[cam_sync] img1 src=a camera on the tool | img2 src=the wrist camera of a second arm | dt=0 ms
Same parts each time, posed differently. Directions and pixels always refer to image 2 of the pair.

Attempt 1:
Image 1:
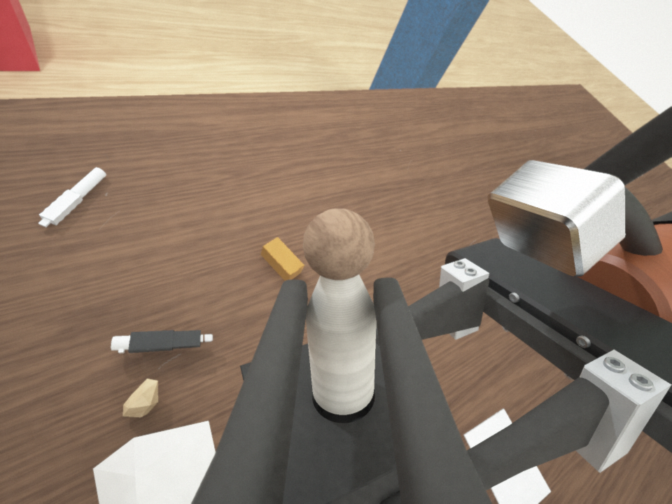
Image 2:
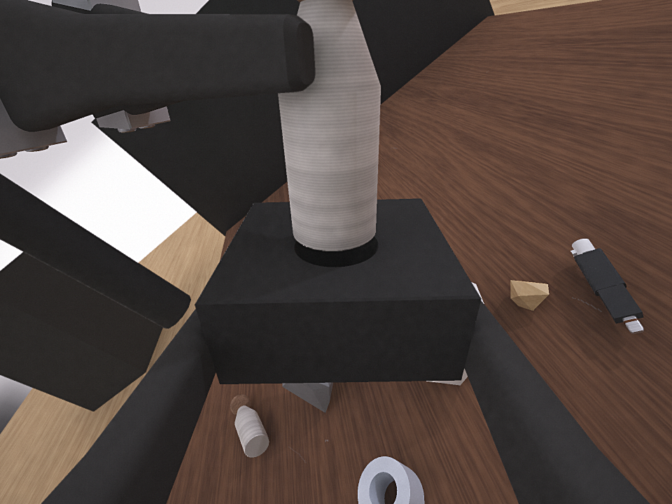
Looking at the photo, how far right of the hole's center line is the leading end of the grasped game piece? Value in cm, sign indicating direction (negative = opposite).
-0.04
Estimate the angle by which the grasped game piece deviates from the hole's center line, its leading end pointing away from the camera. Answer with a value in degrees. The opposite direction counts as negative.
0.0
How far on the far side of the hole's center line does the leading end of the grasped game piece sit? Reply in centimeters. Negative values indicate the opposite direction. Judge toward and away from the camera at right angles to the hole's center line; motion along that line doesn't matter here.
0.02
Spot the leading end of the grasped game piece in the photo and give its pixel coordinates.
(334, 231)
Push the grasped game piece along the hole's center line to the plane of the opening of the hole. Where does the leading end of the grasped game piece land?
(334, 243)
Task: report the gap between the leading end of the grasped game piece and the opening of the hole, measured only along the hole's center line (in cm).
0.36 cm

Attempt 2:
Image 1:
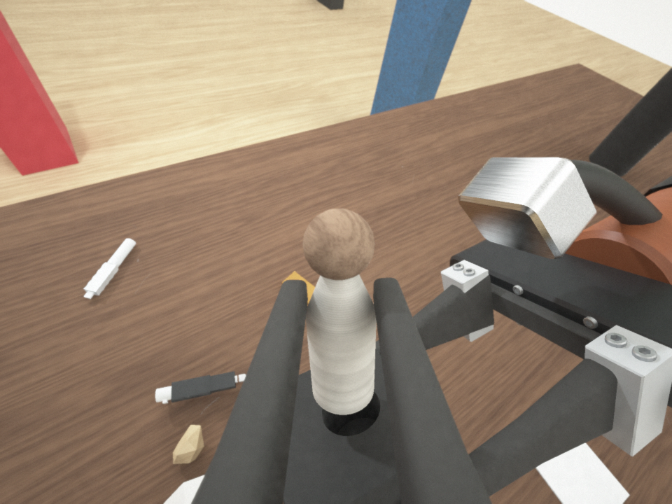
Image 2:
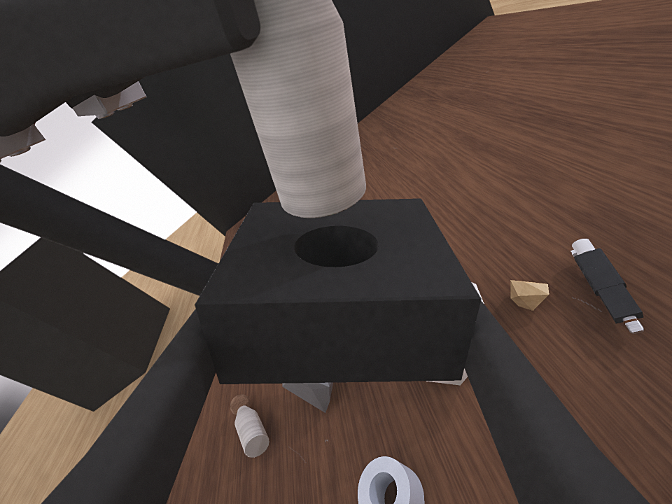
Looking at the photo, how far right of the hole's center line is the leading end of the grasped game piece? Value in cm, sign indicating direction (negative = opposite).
-0.27
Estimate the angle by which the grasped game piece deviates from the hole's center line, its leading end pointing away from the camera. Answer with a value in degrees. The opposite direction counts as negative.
8.6
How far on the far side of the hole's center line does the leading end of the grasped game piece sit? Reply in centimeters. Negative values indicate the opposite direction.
0.11
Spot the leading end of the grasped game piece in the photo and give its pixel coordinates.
(323, 194)
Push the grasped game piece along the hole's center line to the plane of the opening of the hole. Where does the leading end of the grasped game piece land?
(326, 242)
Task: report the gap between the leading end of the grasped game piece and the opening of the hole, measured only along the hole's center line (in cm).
1.33 cm

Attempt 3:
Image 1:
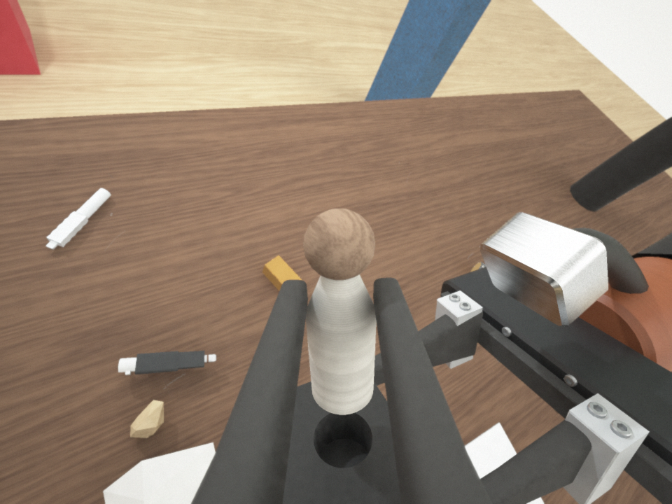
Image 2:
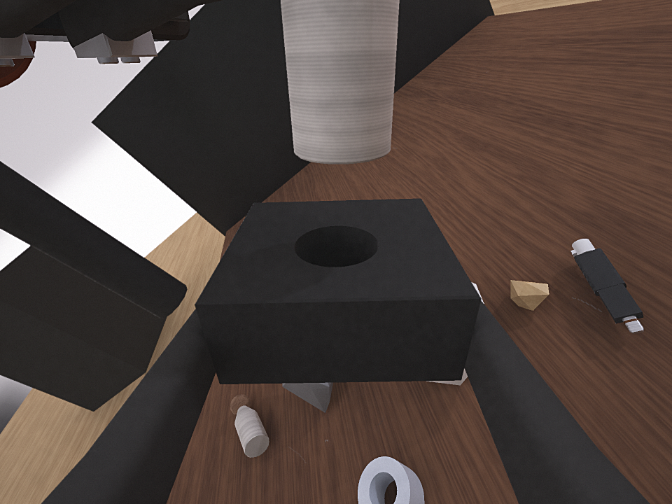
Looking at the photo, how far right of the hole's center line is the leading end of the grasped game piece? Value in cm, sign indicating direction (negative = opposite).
0.20
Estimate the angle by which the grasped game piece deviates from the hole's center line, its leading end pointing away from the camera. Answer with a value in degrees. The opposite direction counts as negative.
0.5
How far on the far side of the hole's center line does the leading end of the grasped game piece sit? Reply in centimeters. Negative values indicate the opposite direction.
-0.14
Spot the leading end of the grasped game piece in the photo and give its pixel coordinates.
(342, 151)
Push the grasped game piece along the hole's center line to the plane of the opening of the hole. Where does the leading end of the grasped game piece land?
(344, 246)
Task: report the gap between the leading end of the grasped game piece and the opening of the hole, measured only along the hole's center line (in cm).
2.39 cm

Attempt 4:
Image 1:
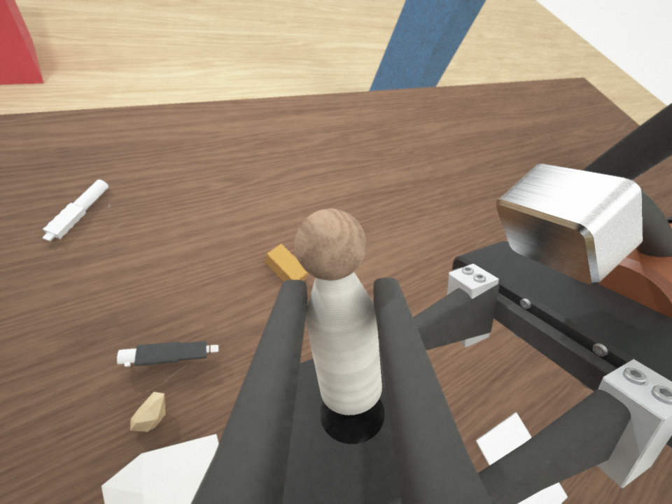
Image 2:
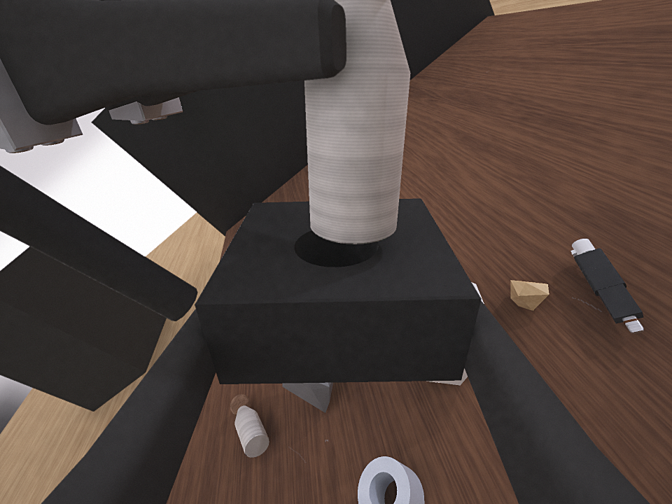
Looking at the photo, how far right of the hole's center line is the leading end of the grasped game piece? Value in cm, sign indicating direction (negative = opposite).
0.43
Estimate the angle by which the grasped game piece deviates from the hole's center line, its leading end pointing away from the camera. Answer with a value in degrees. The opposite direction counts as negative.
-2.9
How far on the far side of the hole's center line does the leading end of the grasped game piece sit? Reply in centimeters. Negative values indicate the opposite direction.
-0.20
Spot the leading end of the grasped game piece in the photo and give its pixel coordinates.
(353, 226)
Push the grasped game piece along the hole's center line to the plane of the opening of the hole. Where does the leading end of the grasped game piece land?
(353, 247)
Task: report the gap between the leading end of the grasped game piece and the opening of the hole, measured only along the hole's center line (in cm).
0.60 cm

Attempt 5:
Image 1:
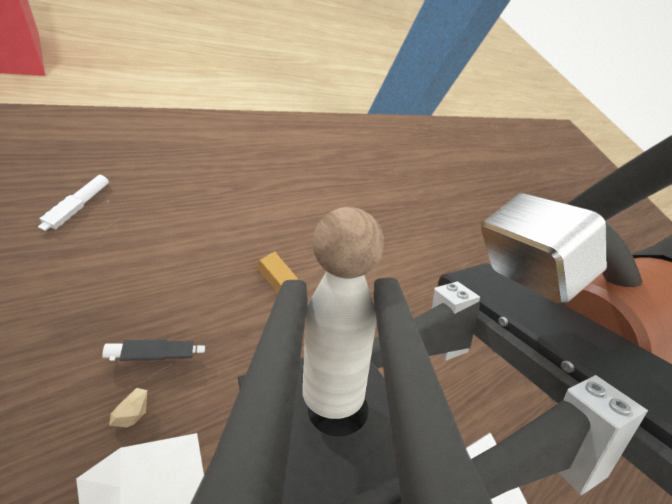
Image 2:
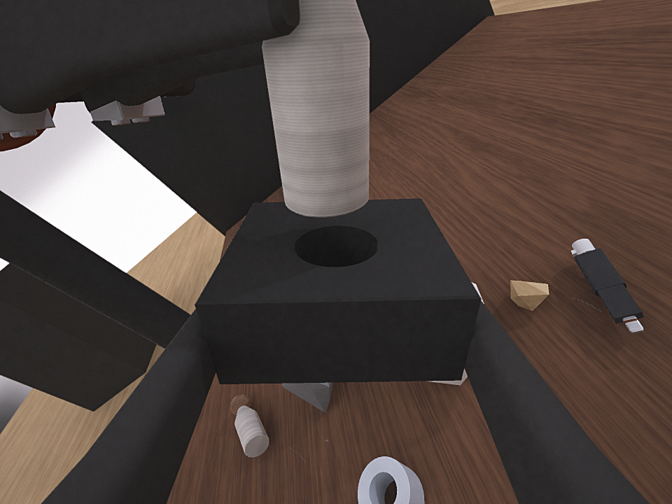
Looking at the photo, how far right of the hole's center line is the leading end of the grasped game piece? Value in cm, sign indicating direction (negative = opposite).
-0.19
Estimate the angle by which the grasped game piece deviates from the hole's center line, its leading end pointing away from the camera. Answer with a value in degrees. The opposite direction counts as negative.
2.6
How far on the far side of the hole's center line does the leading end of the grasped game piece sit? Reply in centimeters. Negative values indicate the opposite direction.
0.29
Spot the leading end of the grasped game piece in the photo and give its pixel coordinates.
(327, 199)
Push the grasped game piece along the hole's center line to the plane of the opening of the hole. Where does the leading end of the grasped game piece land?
(328, 239)
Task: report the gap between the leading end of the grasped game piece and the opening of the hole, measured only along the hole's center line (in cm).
1.13 cm
